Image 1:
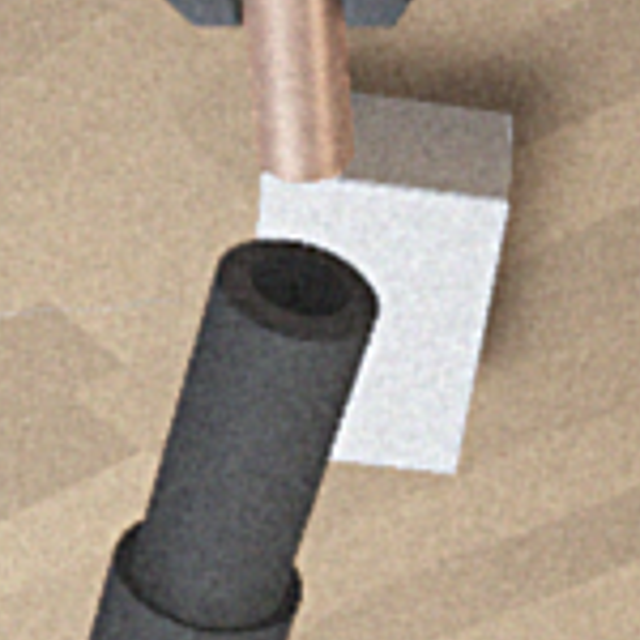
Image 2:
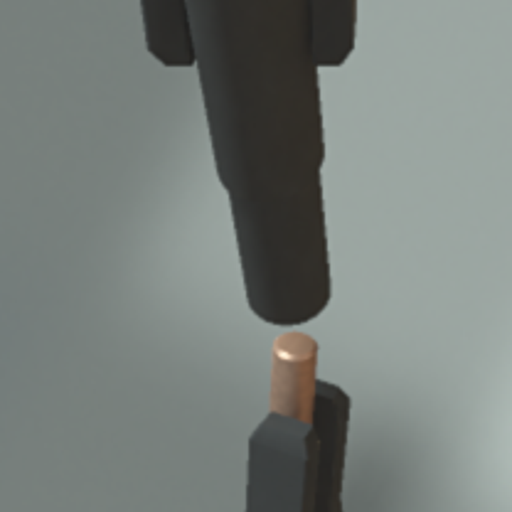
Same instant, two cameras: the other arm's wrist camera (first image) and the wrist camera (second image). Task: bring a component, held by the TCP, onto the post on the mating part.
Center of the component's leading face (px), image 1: (300, 284)
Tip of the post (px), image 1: (305, 163)
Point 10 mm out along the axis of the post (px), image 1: (317, 321)
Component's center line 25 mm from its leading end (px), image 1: (196, 611)
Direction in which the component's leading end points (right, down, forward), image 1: [0.32, -0.76, -0.57]
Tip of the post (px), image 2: (295, 343)
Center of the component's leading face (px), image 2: (289, 293)
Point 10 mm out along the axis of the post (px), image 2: (300, 270)
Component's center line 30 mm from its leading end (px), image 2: (262, 95)
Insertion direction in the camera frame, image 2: [-0.11, 0.82, 0.56]
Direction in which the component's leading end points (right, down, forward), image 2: [-0.01, 0.62, 0.78]
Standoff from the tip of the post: 7.0 mm
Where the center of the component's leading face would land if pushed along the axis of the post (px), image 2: (286, 344)
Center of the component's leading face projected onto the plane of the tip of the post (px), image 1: (291, 172)
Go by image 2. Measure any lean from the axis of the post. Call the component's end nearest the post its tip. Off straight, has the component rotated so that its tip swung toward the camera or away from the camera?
Away from the camera
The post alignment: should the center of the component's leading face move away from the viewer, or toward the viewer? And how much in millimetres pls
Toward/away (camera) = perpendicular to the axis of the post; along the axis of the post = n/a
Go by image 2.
Away, 0.3 mm
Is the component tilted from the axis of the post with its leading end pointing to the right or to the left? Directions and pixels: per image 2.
Right
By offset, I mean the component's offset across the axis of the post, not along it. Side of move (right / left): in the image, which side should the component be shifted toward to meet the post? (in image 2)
Right
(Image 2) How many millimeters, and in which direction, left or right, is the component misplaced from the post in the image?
1.1 mm, left
